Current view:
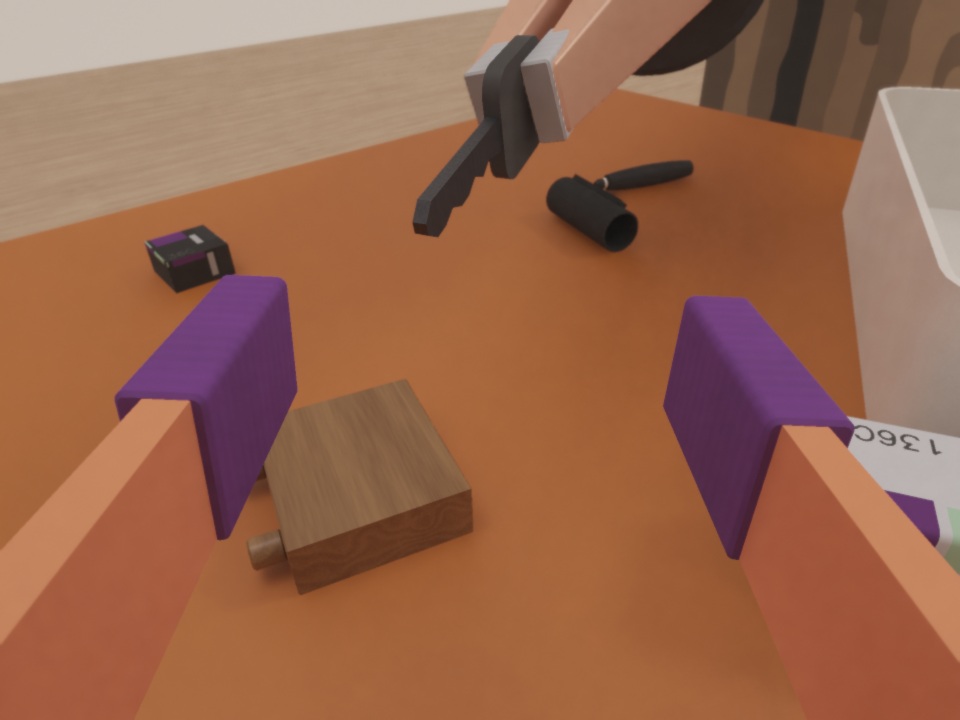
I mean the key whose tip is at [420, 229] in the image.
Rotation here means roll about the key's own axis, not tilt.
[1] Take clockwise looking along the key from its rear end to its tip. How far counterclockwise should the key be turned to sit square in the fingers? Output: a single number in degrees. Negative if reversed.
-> -12
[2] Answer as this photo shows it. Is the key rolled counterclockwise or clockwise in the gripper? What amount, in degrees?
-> Clockwise, 12 deg
